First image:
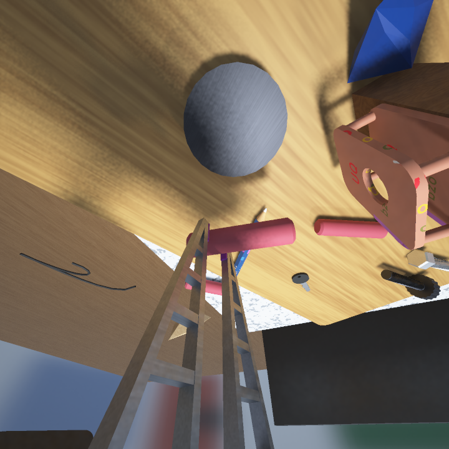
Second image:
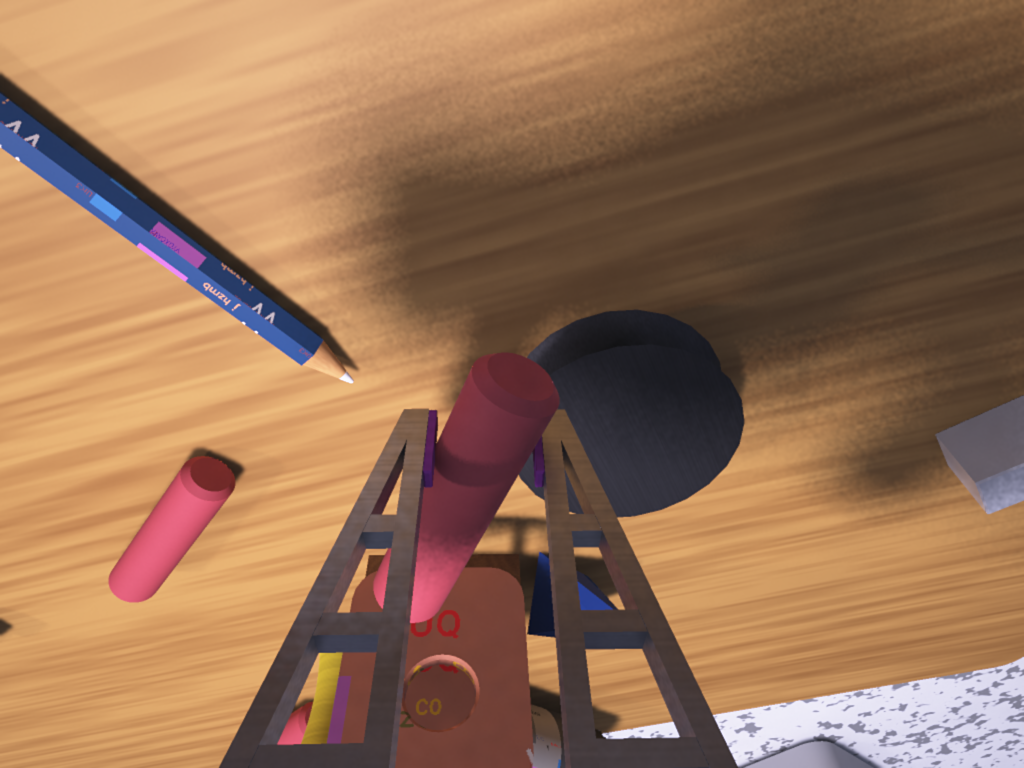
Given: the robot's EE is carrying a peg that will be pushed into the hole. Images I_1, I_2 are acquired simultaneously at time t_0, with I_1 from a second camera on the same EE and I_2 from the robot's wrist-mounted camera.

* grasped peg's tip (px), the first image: (293, 230)
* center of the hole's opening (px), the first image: (374, 187)
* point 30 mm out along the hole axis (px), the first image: (313, 212)
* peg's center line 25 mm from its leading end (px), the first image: (251, 236)
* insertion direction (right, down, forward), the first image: [0.85, -0.40, -0.34]
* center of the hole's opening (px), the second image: (440, 691)
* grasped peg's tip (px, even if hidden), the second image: (406, 594)
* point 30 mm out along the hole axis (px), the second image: (438, 627)
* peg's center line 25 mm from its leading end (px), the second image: (443, 524)
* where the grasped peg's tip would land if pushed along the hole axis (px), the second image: (415, 693)
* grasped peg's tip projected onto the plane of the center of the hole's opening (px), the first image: (376, 197)
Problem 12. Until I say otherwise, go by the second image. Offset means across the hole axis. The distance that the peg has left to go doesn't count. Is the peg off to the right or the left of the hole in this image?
The left
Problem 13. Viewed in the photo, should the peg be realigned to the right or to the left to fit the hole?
Right
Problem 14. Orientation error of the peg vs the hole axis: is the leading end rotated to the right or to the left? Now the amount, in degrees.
19 deg left
